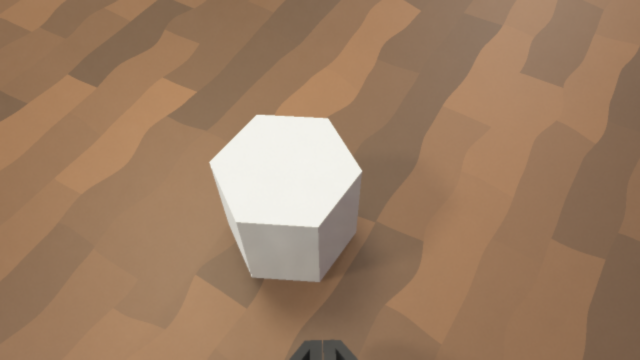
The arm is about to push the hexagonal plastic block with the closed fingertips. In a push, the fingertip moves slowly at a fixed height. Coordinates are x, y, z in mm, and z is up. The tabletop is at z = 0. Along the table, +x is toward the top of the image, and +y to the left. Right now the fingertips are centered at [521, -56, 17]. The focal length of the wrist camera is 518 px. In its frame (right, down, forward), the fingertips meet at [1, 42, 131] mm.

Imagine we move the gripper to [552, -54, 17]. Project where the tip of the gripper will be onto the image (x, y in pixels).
[315, 237]

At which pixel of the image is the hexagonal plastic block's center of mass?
[288, 200]

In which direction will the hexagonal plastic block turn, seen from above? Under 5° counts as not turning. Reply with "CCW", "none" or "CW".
CCW
